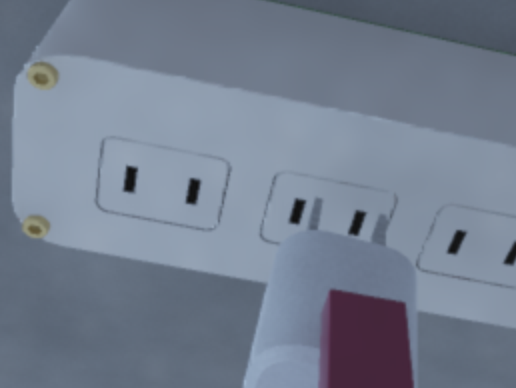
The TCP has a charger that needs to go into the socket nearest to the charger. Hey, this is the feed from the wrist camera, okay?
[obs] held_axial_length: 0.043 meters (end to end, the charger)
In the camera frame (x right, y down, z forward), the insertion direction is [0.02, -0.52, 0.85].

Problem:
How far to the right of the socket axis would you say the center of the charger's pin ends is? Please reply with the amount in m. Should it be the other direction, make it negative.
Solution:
0.0041
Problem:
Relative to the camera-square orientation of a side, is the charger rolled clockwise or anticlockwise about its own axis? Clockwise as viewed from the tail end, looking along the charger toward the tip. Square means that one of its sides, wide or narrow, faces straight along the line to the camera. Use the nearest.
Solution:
Clockwise
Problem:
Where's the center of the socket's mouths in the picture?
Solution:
[327, 217]
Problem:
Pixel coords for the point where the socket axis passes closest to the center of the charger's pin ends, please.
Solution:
[326, 241]
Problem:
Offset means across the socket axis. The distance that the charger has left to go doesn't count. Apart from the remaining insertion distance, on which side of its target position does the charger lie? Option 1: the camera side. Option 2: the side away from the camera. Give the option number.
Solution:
1
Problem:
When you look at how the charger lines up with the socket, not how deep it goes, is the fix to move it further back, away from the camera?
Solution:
Yes
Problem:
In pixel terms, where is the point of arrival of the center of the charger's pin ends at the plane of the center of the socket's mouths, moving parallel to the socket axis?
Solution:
[347, 192]
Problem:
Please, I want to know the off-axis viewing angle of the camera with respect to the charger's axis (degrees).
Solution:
41 degrees
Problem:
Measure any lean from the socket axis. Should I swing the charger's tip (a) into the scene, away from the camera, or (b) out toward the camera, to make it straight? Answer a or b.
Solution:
b
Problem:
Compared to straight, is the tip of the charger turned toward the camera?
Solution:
No
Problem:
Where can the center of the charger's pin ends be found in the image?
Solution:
[347, 216]
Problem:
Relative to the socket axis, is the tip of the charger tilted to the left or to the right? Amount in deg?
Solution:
Right, 4 degrees
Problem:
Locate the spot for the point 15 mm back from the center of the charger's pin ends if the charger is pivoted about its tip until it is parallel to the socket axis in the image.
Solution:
[347, 277]
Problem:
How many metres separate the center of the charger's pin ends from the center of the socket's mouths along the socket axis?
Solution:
0.0068 m
